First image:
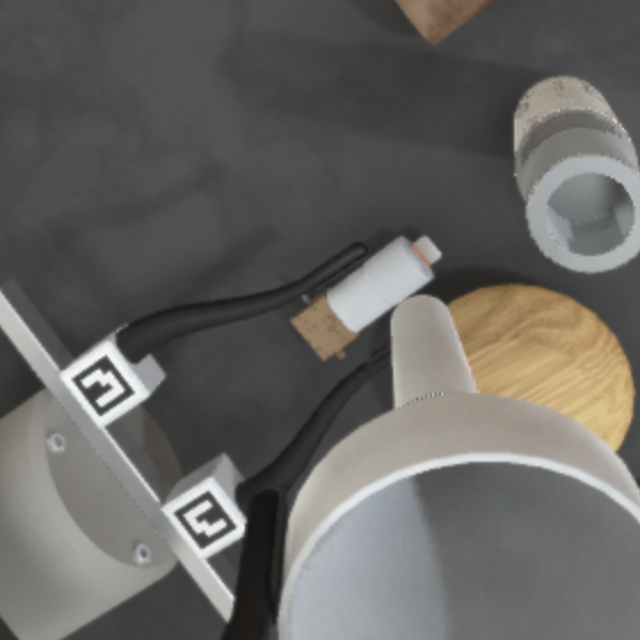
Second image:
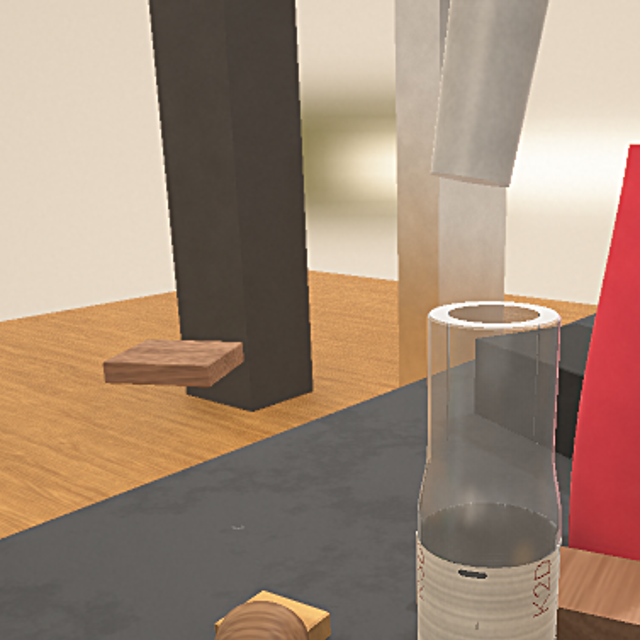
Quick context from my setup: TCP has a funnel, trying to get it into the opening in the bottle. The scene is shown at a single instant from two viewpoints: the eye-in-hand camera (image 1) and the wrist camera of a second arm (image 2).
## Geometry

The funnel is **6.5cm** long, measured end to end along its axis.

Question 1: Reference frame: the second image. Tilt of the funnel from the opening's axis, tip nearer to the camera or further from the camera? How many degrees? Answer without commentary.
7° nearer
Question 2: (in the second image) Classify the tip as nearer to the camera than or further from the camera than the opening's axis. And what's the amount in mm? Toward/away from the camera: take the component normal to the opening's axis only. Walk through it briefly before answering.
The second image: tip at (470, 180), opening at (493, 313)
The first image: tip at (421, 322), opening at (589, 214)
Let g be the gap along the axis, d the offset away from the second image's camera, and s the offset to the right in the second image
s ≈ -3.7 mm
In the second image it looks 16.1 mm out along the axis: 0.98 g + 0.2 d = 16.1
In the first image it looks -30.4 mm across the axis (right is positive): 0.97 d + 0.23 s = -30.4
Solving: g = 22.6 mm, d = -30.5 mm
Answer: 30.5 mm nearer
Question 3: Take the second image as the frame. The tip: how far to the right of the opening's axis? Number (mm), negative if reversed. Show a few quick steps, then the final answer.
Tip at (470, 180), opening at (493, 313)
Gap along the axis ≈ 22.7 mm
Pushed straight in, it lands at (467, 360)
Its miss has a component of 25.0 px to the left
Scale that way ≈ 6.76 px/mm
Offset = 25.0 / 6.76 = 3.7 mm
Answer: -3.7
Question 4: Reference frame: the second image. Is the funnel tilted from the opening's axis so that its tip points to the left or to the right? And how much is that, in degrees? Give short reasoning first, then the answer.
Tip at (470, 180)
10 mm back along its center line: (484, 94)
If it were straight, that would be at (471, 92)
The difference has a component of 12.6 px to the right
At about 8.4 px/mm, that's 12.6 / 8.4 = 1.5 mm
Its back end leans asin(1.5 / 10) = 9° that way, so its tip points to the left
Answer: 9° left
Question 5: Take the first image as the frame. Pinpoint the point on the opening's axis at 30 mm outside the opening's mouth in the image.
(606, 270)
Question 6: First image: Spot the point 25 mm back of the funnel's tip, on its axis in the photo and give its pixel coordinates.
(437, 405)
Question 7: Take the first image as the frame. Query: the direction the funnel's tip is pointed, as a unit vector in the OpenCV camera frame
[0.00, -0.28, 0.96]
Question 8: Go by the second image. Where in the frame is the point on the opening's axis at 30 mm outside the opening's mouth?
(498, 121)
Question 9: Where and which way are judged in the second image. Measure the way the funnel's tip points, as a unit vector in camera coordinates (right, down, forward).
[-0.16, 0.97, 0.20]
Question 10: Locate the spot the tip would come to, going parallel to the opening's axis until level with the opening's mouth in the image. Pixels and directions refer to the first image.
(432, 276)
